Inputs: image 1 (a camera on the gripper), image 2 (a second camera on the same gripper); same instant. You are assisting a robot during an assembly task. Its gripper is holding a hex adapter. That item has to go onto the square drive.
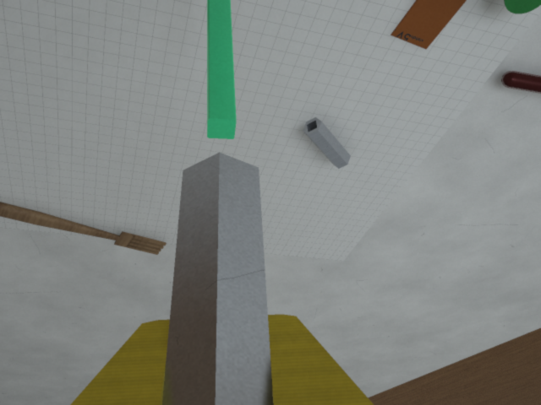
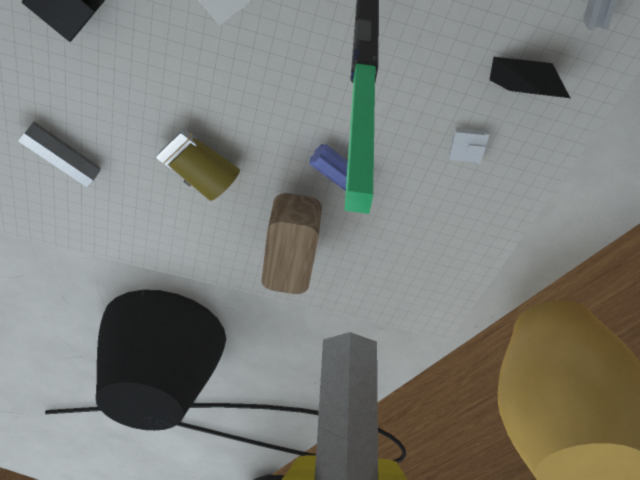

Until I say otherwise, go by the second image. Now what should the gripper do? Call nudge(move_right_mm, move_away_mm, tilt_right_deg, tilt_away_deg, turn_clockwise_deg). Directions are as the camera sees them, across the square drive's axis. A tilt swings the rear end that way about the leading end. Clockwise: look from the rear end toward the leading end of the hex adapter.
nudge(0.6, -17.9, -1, -7, 7)
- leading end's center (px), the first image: (222, 183)
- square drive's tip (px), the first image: (221, 129)
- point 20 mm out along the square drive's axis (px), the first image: (223, 197)
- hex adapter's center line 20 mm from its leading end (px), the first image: (221, 282)
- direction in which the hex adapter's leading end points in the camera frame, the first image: [-0.06, -0.72, 0.69]
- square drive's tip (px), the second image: (358, 202)
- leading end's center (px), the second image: (349, 347)
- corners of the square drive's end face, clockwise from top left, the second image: (347, 190), (373, 194), (369, 214), (344, 210)
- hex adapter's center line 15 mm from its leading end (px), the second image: (348, 409)
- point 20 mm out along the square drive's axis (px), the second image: (356, 259)
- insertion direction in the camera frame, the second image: [0.07, -0.68, 0.73]
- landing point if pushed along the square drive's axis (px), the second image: (354, 254)
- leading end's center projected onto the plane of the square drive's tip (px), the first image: (219, 65)
